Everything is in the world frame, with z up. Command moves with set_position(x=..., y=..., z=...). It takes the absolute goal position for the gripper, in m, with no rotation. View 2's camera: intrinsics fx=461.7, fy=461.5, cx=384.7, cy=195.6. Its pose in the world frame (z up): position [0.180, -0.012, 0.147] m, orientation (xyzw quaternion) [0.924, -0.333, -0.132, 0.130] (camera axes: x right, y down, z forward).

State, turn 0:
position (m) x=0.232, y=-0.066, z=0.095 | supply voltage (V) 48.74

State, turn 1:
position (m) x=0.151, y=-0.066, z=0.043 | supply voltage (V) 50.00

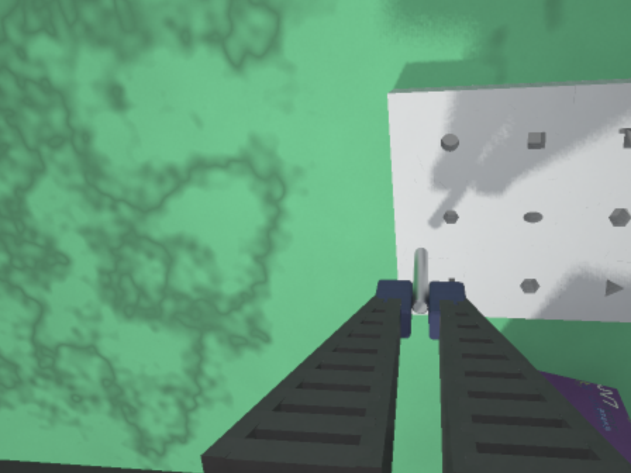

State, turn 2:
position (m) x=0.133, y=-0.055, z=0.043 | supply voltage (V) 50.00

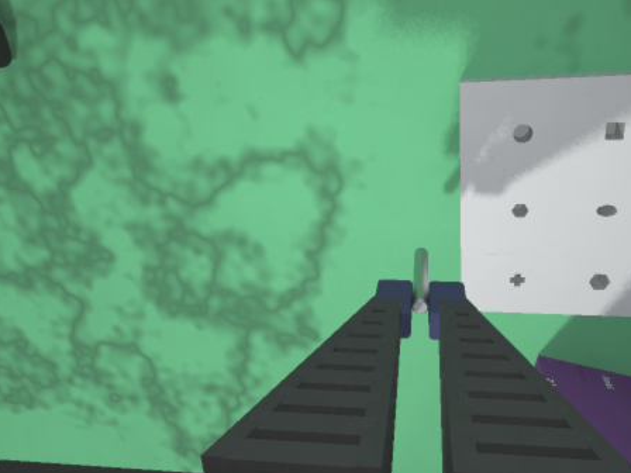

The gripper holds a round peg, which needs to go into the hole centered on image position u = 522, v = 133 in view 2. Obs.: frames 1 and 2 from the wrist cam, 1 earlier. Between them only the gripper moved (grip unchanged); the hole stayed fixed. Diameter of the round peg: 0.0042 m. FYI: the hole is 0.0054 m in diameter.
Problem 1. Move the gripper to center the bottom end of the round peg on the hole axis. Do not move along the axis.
set_position(x=0.177, y=-0.046, z=0.043)
